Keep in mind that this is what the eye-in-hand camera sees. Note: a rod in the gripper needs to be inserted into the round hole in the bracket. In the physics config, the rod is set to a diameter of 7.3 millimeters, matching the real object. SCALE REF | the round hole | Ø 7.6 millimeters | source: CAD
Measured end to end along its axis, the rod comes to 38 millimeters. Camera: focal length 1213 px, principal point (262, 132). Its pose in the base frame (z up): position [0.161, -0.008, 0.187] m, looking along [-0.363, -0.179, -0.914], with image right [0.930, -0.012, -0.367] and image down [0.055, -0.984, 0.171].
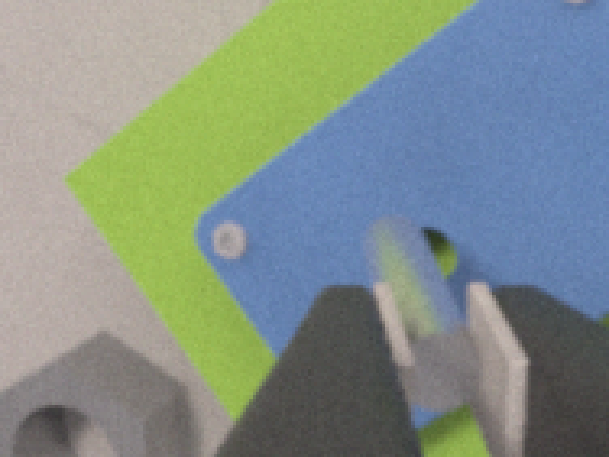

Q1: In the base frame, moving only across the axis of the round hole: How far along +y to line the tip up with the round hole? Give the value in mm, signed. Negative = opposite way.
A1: -6.0

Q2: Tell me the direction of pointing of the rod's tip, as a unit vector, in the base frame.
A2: [-0.37, 0.02, -0.93]

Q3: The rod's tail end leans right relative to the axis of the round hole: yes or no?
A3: yes

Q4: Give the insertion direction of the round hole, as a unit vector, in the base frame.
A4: [0.00, 0.00, -1.00]

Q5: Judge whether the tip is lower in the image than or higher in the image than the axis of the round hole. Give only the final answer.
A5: higher

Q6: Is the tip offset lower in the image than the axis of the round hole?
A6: no

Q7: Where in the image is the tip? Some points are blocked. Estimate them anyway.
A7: (393, 244)

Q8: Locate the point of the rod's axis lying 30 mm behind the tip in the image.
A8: (428, 338)

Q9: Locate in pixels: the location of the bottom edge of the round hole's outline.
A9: (426, 284)

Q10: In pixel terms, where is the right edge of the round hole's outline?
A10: (456, 259)

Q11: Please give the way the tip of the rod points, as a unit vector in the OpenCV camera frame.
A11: [0.00, -0.20, 0.98]

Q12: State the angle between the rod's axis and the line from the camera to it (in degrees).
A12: 18 degrees

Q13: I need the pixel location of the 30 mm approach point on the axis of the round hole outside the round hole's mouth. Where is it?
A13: (360, 330)

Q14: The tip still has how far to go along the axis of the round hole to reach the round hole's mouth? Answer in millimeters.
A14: 16.6 mm

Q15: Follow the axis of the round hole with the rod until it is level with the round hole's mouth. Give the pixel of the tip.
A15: (428, 212)
